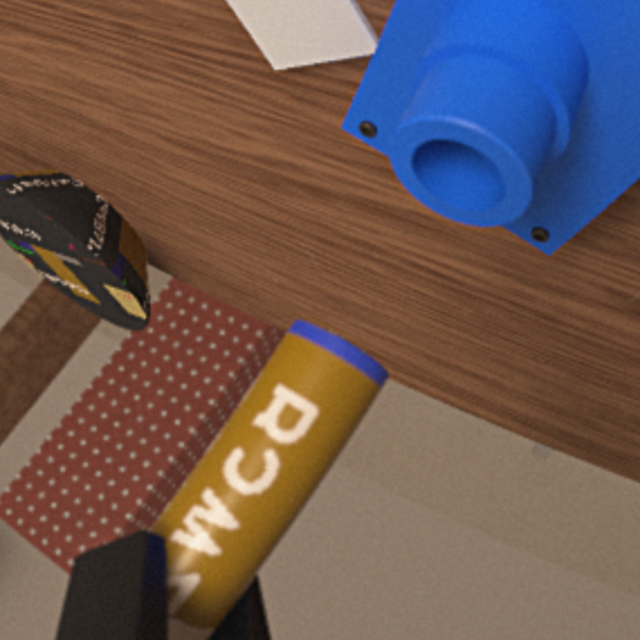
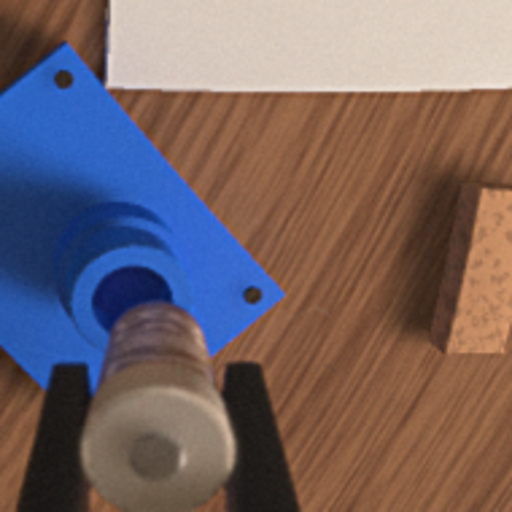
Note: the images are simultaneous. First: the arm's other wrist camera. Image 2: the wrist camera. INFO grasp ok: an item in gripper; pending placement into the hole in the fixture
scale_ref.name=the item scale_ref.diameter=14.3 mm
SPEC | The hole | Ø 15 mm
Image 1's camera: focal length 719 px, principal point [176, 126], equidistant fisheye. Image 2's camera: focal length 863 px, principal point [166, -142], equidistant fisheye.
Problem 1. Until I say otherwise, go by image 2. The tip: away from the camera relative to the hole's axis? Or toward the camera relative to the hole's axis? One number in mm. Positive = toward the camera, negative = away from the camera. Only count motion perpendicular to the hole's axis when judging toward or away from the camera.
+3
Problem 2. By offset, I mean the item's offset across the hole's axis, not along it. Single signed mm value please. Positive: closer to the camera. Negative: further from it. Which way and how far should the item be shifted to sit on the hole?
-3
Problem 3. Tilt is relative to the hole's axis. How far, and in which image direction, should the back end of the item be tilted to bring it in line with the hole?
5° to the right
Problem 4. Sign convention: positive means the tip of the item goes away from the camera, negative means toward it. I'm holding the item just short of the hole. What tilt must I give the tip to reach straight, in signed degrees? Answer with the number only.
-12
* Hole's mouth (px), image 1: [457, 176]
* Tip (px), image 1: [343, 346]
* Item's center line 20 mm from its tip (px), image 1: [256, 477]
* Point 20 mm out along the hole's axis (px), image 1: [400, 286]
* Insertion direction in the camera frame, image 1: [0.57, -0.68, 0.46]
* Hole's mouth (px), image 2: [132, 302]
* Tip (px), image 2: [156, 345]
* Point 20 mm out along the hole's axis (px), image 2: [147, 342]
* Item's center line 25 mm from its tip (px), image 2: [156, 388]
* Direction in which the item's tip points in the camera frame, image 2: [-0.01, 0.34, 0.94]
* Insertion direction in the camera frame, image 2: [-0.16, 0.17, 0.97]
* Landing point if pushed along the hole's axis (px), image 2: [131, 284]
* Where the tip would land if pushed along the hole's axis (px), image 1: [437, 178]
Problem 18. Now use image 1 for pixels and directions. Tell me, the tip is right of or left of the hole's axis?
Left
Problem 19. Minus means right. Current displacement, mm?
3 mm
